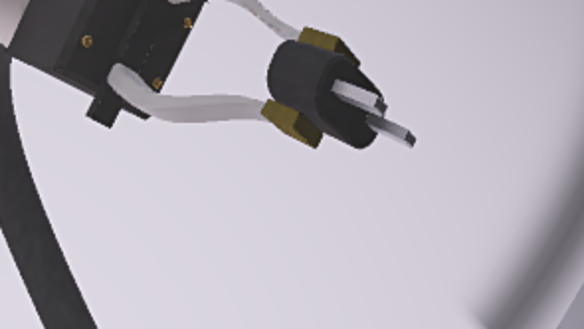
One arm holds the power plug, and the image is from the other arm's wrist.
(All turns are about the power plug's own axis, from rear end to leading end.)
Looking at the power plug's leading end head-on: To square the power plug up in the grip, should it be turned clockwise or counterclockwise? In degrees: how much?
Clockwise, 3.9°
